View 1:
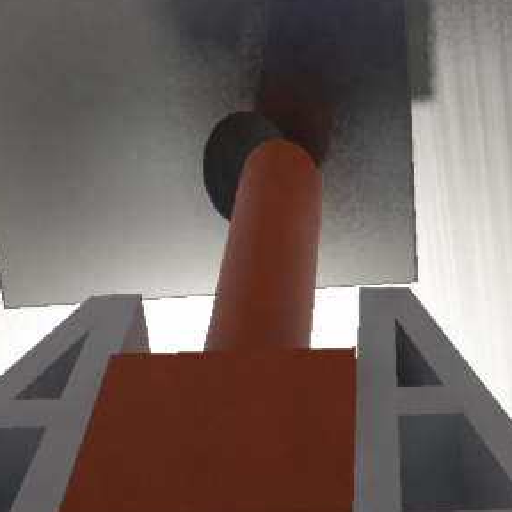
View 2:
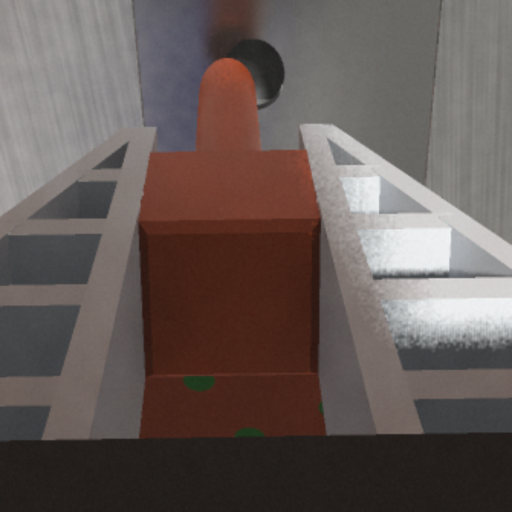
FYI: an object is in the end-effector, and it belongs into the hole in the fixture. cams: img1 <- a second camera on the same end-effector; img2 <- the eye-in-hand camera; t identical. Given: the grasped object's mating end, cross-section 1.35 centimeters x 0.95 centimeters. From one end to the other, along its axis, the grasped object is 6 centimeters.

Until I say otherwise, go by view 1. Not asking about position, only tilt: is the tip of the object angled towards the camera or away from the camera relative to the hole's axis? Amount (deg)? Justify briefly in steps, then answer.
If it were straight, the object would be seen about 16° from end-on
It's seen about 30° from end-on
Its rear end leans 30 - 16 = 14° away from the camera, so its tip points towards the camera
Answer: Towards, 14 degrees
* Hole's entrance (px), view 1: (248, 171)
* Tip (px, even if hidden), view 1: (281, 189)
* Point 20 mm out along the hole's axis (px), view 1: (235, 222)
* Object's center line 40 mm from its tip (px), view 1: (247, 424)
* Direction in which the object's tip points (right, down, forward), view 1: [-0.04, -0.50, 0.87]
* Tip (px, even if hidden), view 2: (227, 94)
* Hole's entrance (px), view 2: (253, 75)
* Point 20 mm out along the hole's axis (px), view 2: (251, 146)
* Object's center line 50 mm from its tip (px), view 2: (230, 255)
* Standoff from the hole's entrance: 6.8 mm
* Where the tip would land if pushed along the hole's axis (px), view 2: (229, 72)
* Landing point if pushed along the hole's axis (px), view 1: (283, 173)
